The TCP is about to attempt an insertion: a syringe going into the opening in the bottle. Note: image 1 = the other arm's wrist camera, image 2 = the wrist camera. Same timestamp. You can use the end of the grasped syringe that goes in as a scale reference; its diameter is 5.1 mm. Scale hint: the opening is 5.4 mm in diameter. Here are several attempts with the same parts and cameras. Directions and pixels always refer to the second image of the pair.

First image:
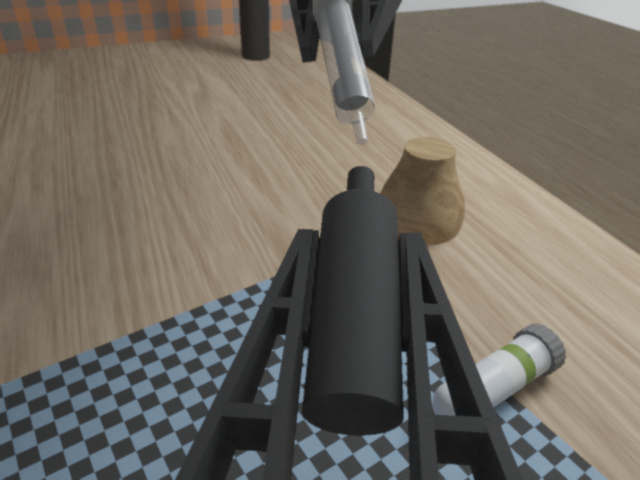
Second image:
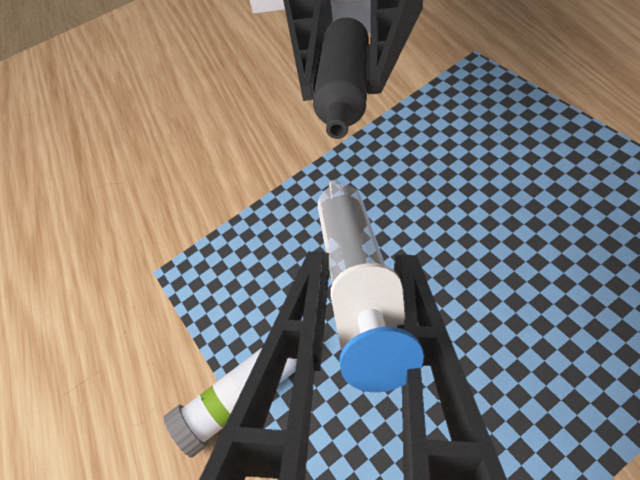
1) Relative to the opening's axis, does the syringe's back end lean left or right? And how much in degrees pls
8.8° right
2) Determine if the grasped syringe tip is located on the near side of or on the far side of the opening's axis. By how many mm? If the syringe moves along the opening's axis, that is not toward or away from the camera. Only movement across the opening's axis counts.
6.1 mm to the far side
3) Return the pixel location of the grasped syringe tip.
(334, 184)

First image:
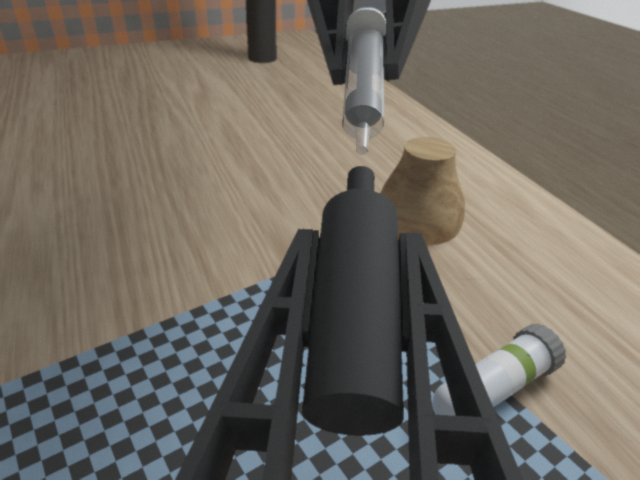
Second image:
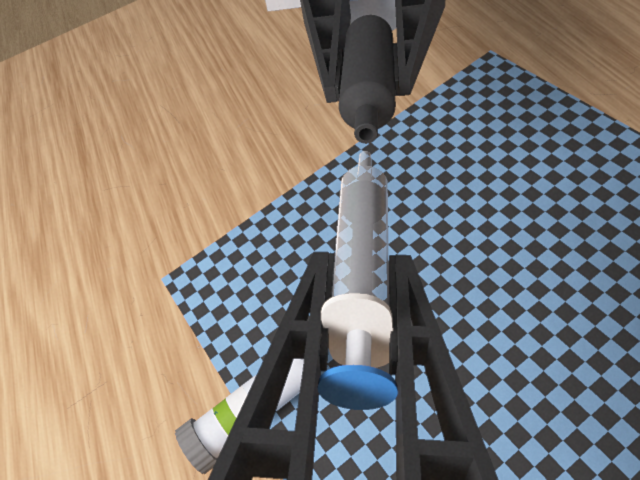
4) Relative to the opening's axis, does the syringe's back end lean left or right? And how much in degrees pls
0.0°
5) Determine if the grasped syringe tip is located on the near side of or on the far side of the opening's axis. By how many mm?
0.0 mm
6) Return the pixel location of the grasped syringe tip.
(365, 155)

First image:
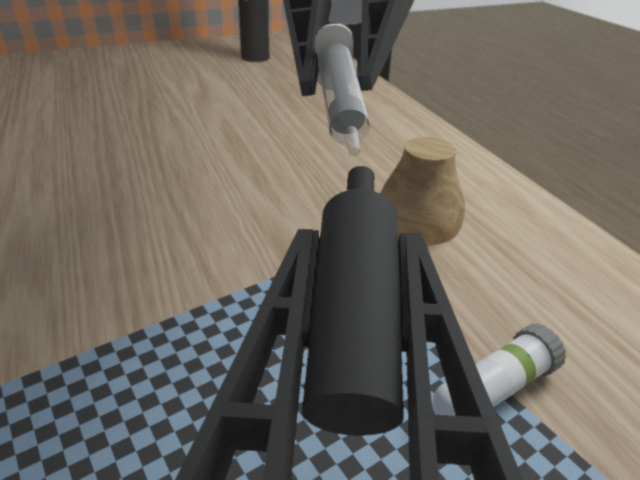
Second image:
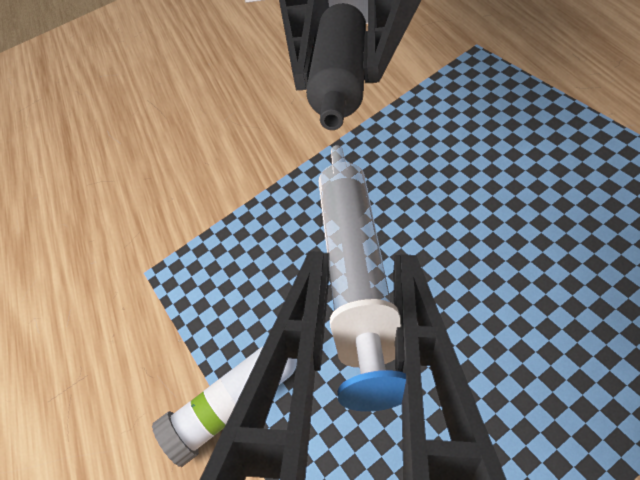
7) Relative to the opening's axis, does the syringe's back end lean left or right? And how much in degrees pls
9.6° right
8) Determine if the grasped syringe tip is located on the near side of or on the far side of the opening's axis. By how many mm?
1.8 mm to the far side
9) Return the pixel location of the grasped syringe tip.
(336, 150)

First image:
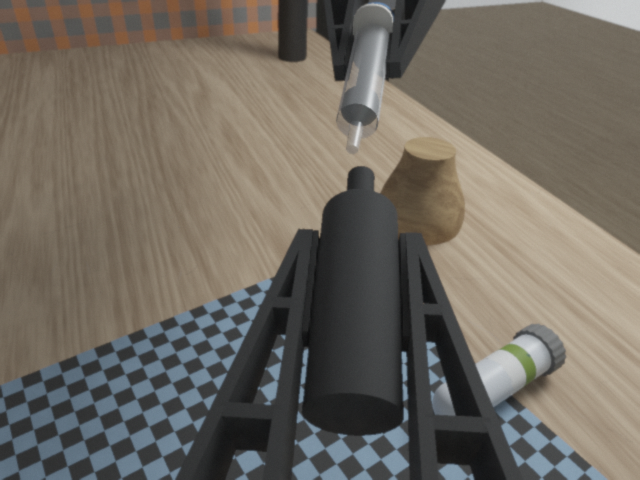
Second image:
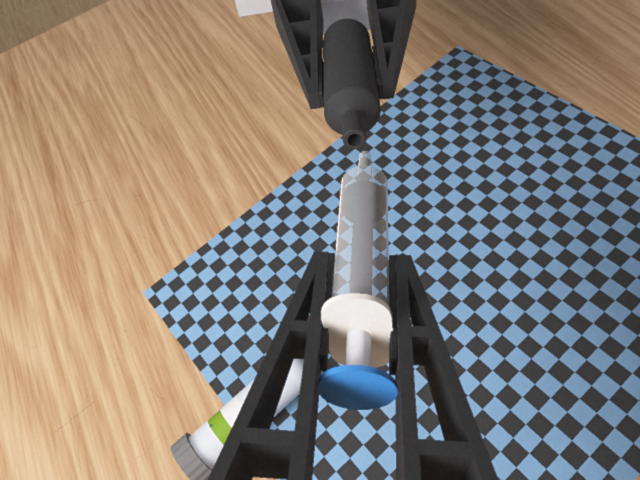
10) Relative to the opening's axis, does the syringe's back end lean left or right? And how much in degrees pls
4.7° left
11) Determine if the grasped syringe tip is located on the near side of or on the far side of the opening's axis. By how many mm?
1.3 mm to the near side
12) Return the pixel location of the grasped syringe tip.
(365, 155)

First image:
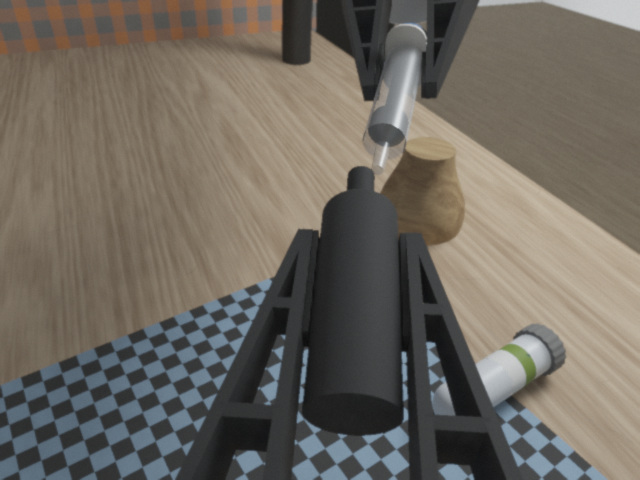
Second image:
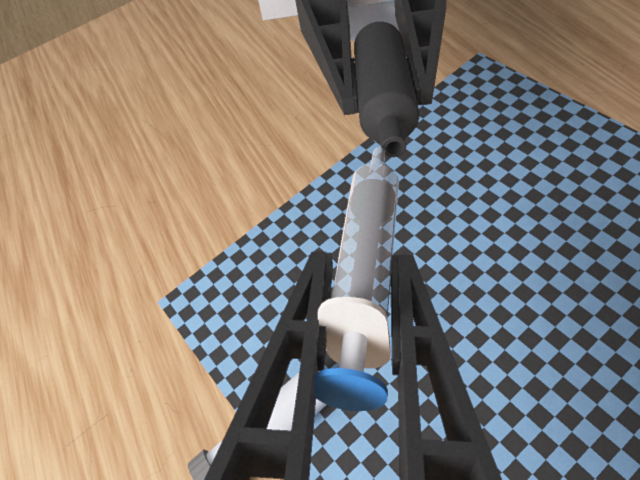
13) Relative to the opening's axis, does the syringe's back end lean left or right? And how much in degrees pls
8.8° left
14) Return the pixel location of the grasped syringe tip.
(379, 151)

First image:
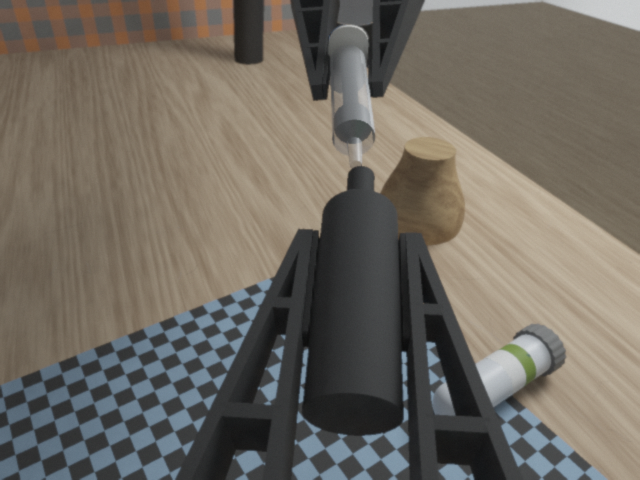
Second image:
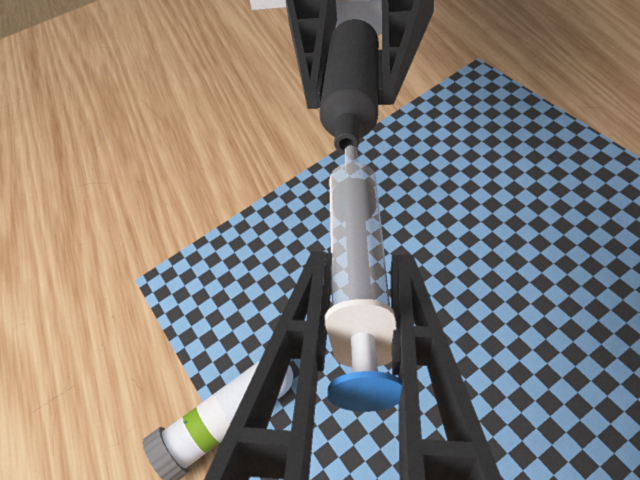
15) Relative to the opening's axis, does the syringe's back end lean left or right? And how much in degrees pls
4.8° right
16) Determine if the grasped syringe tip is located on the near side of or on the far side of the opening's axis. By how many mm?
0.8 mm to the near side
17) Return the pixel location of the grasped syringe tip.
(350, 150)
